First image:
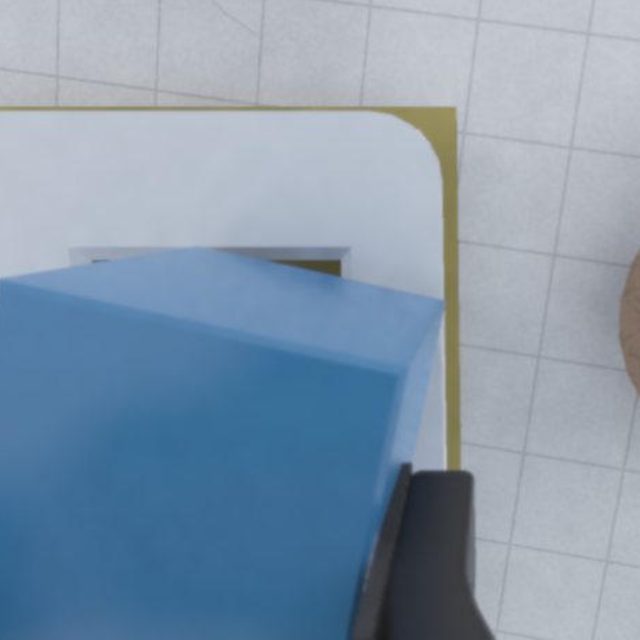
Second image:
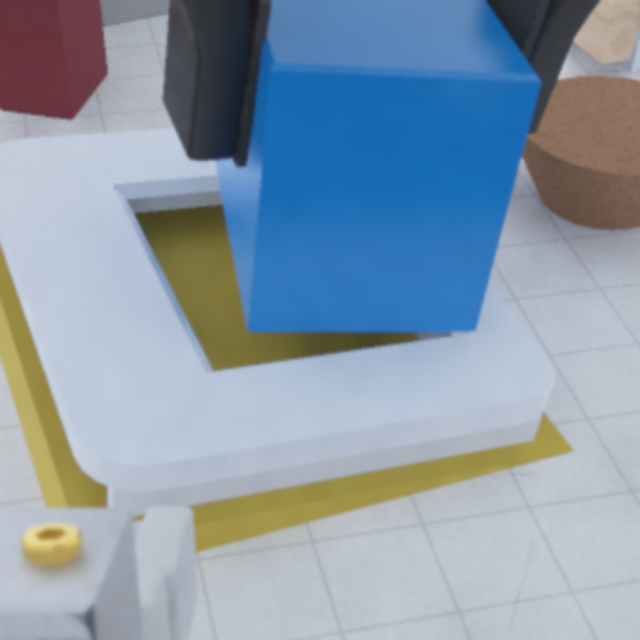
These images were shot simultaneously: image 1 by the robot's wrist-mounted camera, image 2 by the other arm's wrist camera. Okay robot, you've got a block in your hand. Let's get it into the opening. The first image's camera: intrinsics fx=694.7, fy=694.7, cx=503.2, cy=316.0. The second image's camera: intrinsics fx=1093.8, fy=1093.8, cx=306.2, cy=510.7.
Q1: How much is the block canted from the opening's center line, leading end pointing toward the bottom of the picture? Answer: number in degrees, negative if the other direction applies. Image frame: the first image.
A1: 0

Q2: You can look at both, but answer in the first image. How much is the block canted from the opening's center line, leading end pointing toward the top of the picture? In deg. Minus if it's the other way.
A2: 0

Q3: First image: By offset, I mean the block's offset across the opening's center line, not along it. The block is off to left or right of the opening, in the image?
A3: Right

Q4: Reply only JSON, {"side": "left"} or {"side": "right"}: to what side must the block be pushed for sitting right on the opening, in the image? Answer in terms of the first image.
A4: {"side": "left"}

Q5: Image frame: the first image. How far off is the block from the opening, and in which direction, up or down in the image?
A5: 0.7 mm down

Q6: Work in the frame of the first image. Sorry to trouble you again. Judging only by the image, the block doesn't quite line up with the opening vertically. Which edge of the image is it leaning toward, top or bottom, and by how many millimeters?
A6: Bottom, 0.7 mm

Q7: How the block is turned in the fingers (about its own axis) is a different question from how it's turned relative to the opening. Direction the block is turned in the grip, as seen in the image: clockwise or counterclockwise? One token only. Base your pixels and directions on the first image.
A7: clockwise

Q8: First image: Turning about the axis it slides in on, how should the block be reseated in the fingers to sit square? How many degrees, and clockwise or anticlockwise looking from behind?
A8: 12 degrees anticlockwise

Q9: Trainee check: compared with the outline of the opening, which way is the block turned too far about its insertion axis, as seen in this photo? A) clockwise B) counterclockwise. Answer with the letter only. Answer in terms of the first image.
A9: A

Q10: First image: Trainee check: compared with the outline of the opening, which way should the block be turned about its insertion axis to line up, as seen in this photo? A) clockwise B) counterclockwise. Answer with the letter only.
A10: B
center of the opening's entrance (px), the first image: [223, 430]
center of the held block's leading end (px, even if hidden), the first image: [295, 436]
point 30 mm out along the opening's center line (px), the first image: [113, 522]
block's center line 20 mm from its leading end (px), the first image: [246, 492]
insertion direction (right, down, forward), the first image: [0.00, -0.17, 0.98]
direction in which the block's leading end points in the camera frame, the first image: [0.00, -0.17, 0.99]
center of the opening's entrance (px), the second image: [272, 255]
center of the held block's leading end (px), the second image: [335, 246]
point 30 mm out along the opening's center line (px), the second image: [290, 80]
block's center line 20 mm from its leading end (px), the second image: [351, 135]
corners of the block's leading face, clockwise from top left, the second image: [219, 172], [403, 177], [469, 331], [251, 332]
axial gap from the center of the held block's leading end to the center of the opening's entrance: 0.8 mm
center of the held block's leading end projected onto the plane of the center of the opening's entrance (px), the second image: [334, 250]
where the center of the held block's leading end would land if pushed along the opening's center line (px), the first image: [296, 434]
